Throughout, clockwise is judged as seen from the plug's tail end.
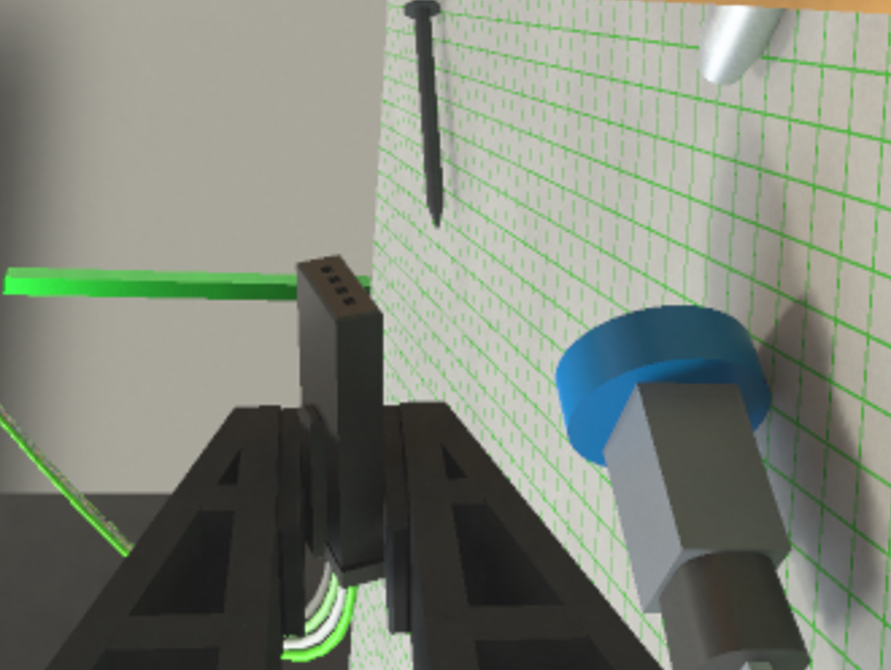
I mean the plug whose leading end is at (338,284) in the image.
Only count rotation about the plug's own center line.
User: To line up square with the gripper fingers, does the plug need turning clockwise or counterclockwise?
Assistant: counterclockwise
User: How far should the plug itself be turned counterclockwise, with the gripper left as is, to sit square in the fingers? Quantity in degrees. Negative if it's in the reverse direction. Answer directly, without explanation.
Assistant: +19.1
